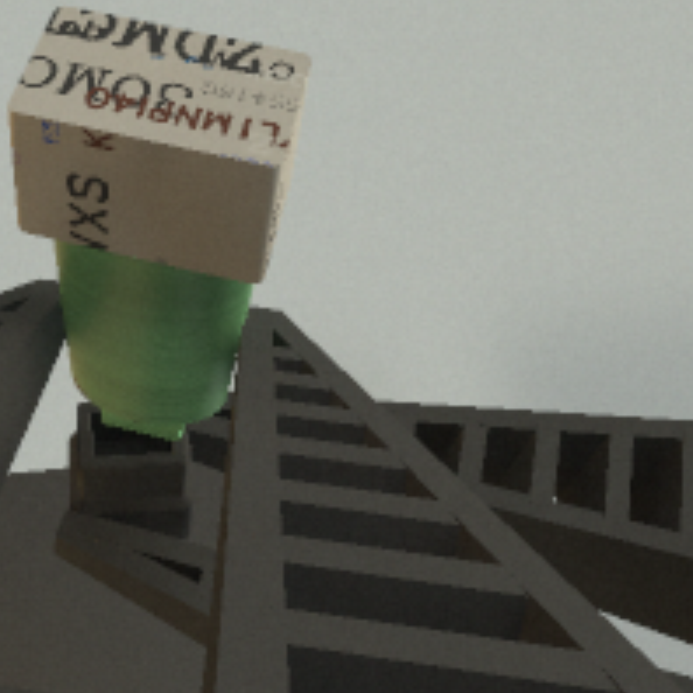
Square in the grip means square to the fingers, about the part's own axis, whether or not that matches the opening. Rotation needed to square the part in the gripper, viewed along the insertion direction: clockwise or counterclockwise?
Counterclockwise
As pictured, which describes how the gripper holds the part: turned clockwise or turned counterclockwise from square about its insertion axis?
It's held turned clockwise from square.
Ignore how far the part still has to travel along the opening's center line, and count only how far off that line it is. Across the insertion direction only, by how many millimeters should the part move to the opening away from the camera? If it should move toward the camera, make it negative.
+2.4 mm
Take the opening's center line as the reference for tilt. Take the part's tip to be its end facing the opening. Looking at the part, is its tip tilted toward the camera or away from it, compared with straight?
toward
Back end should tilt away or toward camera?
toward
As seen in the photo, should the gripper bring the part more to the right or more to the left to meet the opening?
It should bring it more to the left.
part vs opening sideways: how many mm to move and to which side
2.1 mm, left
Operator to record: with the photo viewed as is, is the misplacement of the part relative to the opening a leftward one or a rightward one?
Rightward
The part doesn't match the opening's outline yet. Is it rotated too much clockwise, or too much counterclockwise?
It's rotated too much clockwise.
